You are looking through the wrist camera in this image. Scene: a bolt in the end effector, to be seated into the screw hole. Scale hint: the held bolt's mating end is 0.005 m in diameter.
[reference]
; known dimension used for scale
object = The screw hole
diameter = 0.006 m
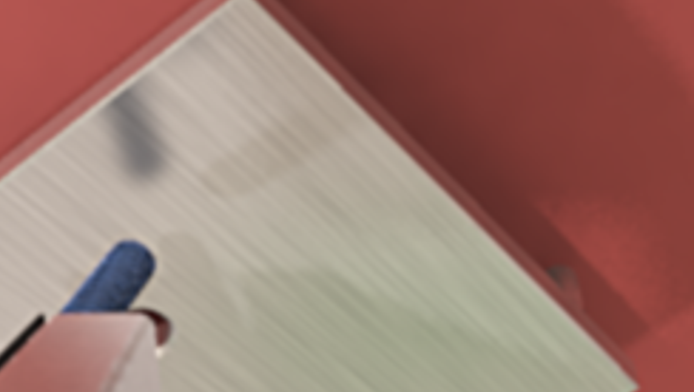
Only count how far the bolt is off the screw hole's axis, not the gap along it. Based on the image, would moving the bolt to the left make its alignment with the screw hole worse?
Yes

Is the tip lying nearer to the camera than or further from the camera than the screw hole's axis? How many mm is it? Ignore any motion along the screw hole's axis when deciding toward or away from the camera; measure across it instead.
Nearer, 16.8 mm

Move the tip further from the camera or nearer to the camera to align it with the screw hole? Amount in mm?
Further, 16.8 mm

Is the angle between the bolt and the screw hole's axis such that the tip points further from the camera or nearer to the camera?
Further

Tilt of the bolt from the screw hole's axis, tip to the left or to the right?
Right

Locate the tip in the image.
[134, 259]

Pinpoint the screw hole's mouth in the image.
[144, 333]

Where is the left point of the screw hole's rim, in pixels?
[116, 329]

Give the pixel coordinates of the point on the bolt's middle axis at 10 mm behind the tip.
[95, 309]

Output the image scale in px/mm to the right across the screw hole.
9.1

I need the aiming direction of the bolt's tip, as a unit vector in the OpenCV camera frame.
[0.15, -0.57, 0.81]

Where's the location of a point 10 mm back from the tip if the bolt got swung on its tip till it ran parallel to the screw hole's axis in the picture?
[126, 321]

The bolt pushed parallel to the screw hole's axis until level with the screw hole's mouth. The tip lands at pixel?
[140, 210]
